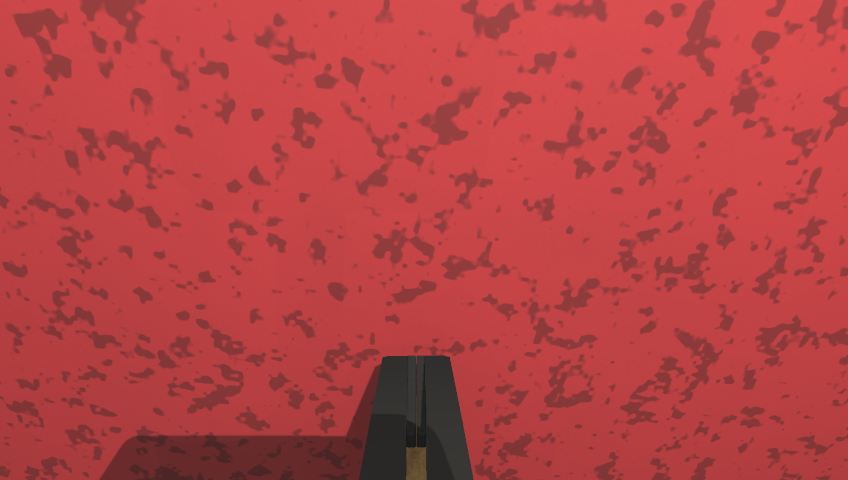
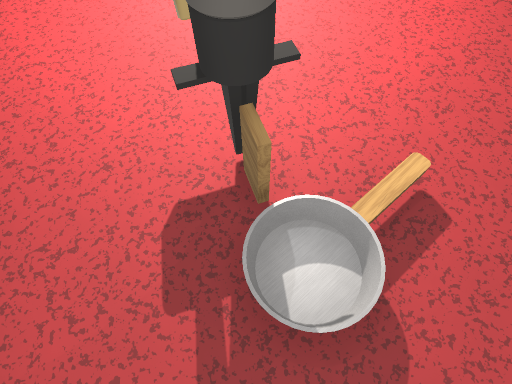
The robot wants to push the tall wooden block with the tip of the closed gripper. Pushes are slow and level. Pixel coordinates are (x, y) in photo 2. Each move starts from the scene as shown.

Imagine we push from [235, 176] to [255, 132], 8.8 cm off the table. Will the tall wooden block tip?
Yes.

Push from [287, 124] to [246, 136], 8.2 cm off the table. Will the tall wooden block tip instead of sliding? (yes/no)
yes
